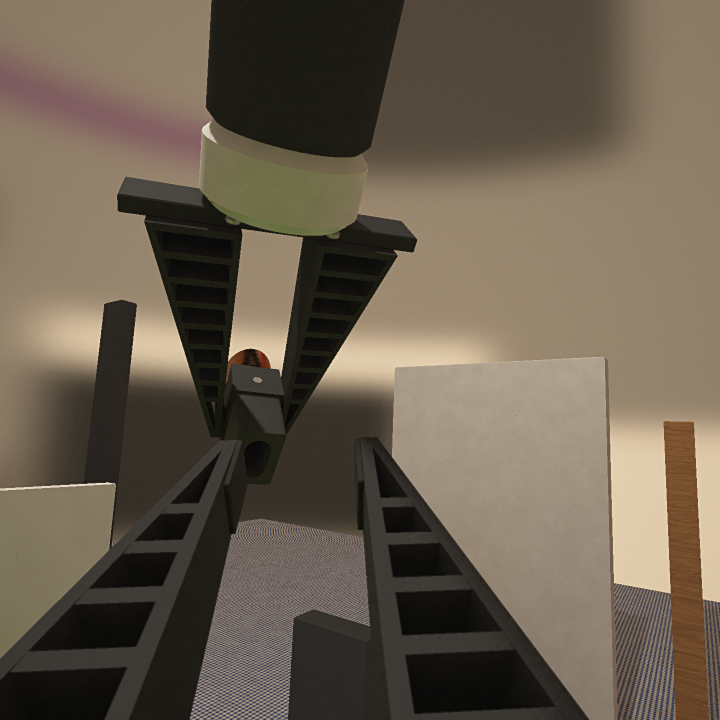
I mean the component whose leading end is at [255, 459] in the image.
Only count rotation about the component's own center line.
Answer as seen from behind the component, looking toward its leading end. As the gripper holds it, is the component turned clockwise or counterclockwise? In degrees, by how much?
counterclockwise, 6°
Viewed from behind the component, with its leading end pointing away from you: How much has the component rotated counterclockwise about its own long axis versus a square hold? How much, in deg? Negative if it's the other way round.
6
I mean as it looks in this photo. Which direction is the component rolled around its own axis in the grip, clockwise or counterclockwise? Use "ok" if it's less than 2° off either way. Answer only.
clockwise
